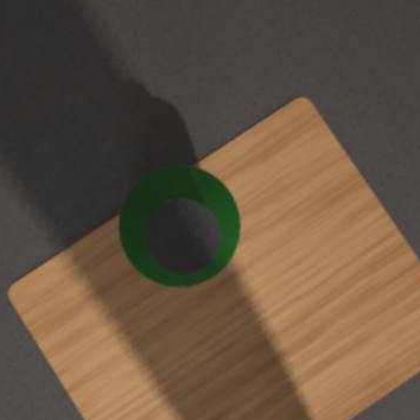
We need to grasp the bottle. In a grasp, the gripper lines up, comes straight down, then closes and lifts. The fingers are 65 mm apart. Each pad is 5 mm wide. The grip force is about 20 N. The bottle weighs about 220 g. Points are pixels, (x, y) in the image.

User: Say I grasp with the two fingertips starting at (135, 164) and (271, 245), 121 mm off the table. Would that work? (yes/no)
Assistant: no
